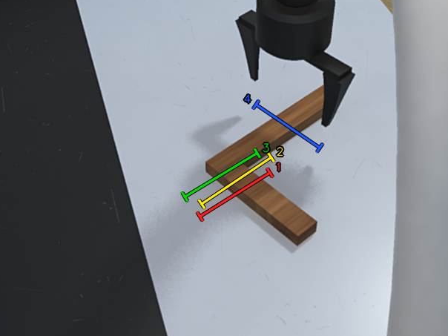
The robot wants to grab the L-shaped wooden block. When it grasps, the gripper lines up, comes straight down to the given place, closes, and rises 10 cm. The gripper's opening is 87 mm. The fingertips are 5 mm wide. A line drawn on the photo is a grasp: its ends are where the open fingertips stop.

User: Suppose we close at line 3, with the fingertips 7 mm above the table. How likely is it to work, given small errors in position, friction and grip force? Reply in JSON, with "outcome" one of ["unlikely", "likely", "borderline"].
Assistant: {"outcome": "unlikely"}
